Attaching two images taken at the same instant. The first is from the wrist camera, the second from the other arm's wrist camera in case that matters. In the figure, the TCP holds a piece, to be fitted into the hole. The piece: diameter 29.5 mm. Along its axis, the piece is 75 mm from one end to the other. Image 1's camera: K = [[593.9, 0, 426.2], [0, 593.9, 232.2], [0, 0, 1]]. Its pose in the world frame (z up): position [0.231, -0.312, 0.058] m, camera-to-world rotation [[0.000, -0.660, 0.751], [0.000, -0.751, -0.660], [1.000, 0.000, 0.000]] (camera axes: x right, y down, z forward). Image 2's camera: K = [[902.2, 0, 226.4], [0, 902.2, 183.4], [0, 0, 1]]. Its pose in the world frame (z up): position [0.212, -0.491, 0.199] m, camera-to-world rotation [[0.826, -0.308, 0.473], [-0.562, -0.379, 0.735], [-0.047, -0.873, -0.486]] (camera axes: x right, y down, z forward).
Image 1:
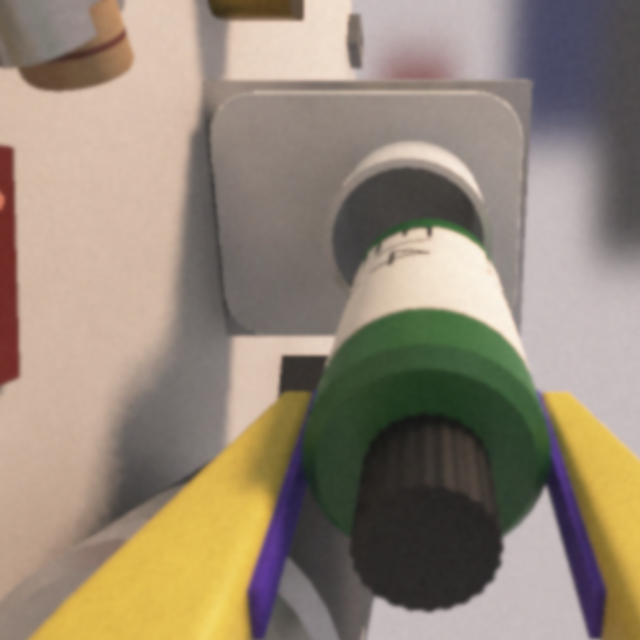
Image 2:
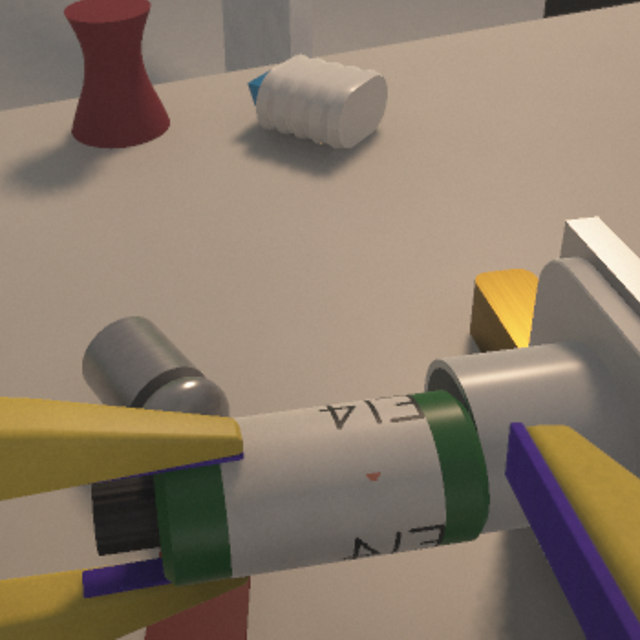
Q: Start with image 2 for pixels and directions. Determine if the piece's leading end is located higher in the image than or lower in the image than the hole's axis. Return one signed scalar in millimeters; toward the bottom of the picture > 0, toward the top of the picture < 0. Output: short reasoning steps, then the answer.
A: Leading end at (464, 462), hole at (452, 444)
Gap along the axis ≈ 1.0 mm
Pushed straight in, it lands at (469, 461)
Its miss has a component of 19.0 px toward the bottom of the picture
Scale that way ≈ 5.07 px/mm
Offset = 19.0 / 5.07 = 3.7 mm
=> 3.7
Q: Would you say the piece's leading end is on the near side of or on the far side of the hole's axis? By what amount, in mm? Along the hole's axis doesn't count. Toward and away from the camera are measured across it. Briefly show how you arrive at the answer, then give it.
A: Image 2: leading end at (464, 462), hole at (452, 444)
Image 1: leading end at (426, 282), hole at (408, 242)
Let g be the gap along the axis, d the offset away from image 2's camera, and s the offset downward in image 2
s ≈ 3.7 mm
In image 2 it looks -1.7 mm out along the axis: 0.96 g + 0.29 d = -1.7
In image 1 it looks 4.9 mm across the axis (right is positive): -0.81 d - 0.59 s = 4.9
Solving: g = 0.9 mm, d = -8.7 mm
=> 8.7 mm to the near side
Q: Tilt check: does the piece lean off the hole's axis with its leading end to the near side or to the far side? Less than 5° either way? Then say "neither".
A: neither
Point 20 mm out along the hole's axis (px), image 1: (404, 273)
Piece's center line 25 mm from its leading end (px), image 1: (426, 331)
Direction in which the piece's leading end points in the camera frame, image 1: [0.00, -0.26, 0.97]
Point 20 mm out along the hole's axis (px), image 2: (361, 457)
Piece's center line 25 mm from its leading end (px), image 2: (344, 479)
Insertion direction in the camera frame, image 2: [0.99, -0.11, 0.10]
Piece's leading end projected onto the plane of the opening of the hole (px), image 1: (426, 280)
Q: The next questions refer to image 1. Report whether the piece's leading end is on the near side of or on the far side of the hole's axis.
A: Far side
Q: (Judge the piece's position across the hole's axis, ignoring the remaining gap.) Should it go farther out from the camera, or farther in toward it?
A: Farther in toward the camera, 8.5 mm.
